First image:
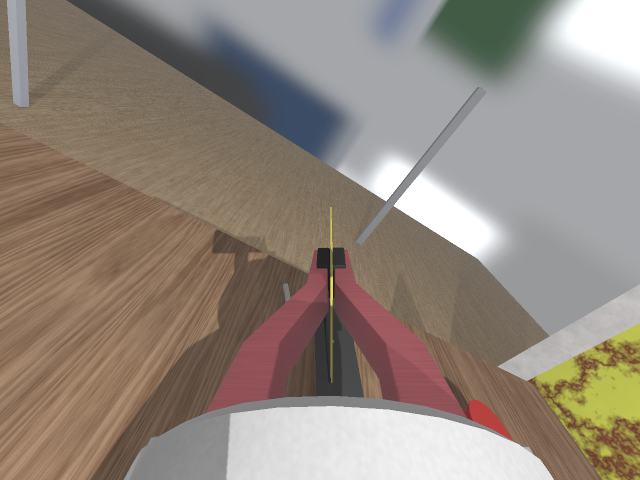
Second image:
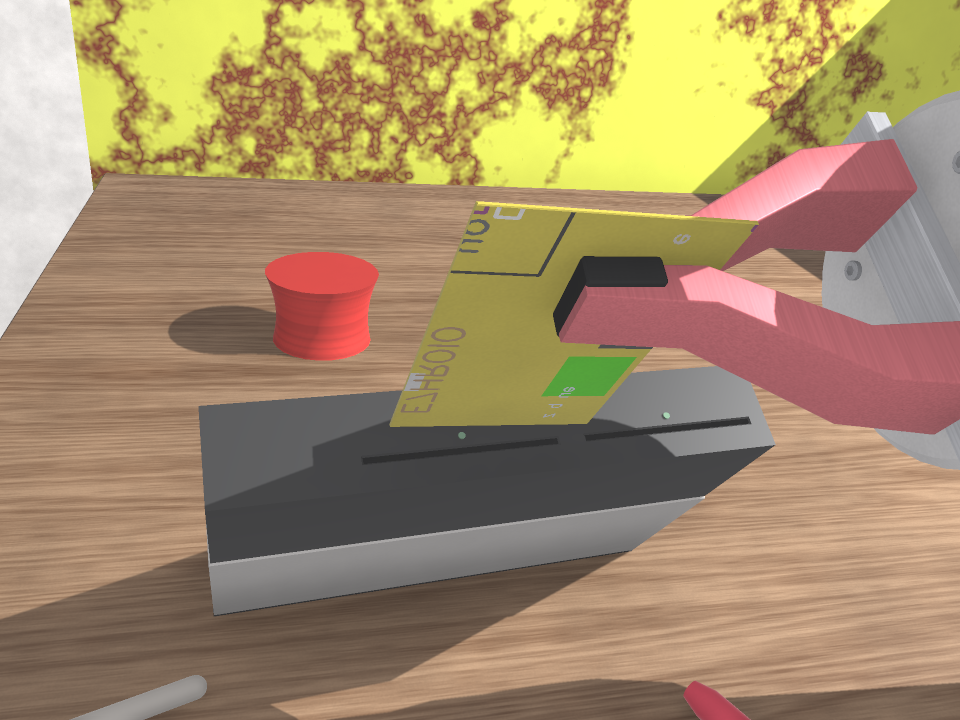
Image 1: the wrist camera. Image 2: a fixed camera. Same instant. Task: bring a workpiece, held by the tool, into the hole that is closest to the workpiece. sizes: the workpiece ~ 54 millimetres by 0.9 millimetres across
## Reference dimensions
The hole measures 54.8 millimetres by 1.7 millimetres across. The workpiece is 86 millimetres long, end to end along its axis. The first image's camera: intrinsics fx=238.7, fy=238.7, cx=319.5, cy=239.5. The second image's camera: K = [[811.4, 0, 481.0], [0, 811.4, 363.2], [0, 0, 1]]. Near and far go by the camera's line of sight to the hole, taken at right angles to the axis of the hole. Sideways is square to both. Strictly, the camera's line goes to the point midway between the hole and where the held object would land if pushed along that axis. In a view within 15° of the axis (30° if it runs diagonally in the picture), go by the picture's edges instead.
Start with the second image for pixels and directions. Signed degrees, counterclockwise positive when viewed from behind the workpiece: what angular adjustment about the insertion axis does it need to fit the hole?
+4

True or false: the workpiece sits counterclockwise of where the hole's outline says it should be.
False.

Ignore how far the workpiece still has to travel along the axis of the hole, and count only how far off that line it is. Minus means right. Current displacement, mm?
-2.6 mm

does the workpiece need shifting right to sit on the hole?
no

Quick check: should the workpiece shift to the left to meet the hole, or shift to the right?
It should shift to the left.

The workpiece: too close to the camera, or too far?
Too far

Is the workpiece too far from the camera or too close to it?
Too far from the camera, by 5.7 mm.
